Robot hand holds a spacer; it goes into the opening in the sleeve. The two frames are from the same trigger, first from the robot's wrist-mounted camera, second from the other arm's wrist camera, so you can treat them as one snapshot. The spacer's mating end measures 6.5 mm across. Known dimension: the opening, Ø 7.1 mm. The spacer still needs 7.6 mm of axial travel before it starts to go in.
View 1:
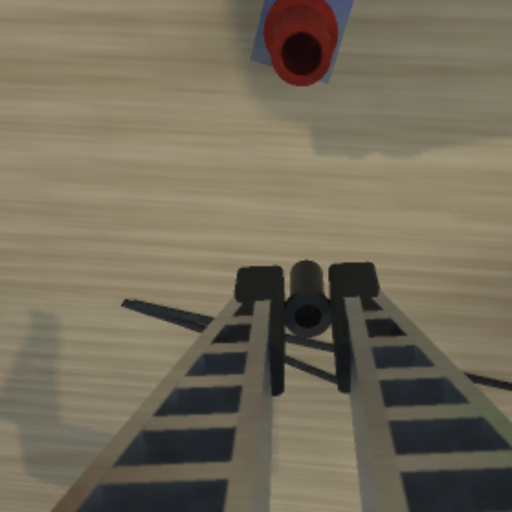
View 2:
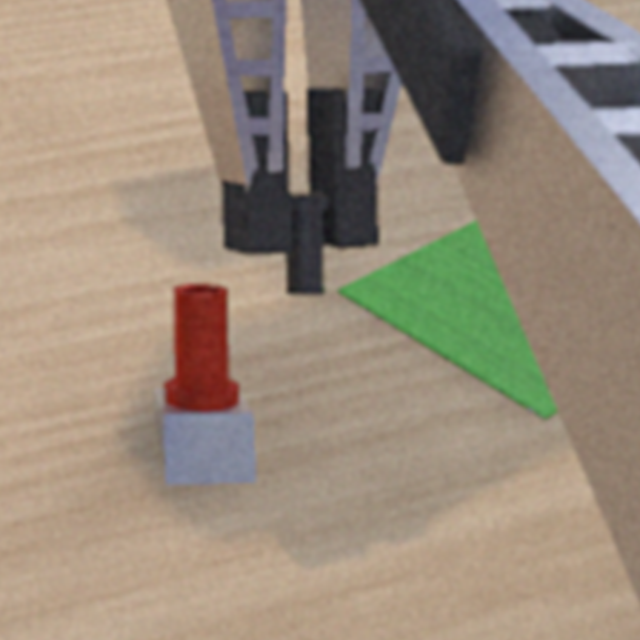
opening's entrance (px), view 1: [301, 55]
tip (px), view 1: [306, 274]
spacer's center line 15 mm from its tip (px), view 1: [307, 312]
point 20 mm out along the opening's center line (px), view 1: [301, 85]
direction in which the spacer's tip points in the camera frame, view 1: [-0.02, -0.49, 0.87]
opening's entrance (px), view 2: [200, 289]
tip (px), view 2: [305, 293]
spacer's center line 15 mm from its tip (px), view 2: [302, 203]
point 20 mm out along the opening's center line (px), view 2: [199, 186]
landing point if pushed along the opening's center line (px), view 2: [305, 337]
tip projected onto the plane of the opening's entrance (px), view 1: [306, 256]
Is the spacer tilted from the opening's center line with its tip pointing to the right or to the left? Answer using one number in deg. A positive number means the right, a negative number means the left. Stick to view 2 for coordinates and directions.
+1.1
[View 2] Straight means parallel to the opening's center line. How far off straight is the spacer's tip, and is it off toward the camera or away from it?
3.2°, toward the camera
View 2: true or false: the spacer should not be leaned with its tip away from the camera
false
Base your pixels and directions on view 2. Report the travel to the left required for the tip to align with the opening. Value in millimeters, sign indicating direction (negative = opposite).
+19
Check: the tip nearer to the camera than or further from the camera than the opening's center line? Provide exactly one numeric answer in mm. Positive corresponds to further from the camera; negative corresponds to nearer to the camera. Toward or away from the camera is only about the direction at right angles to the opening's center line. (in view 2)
-35
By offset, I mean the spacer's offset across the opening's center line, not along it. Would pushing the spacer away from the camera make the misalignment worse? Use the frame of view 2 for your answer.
No
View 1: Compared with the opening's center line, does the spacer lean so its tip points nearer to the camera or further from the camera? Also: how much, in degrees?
further, 3.4°
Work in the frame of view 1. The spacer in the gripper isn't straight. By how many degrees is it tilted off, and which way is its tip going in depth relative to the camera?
3.4°, tip away from the camera
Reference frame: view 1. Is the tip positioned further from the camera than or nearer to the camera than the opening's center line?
further
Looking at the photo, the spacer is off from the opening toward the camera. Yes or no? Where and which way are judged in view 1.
No
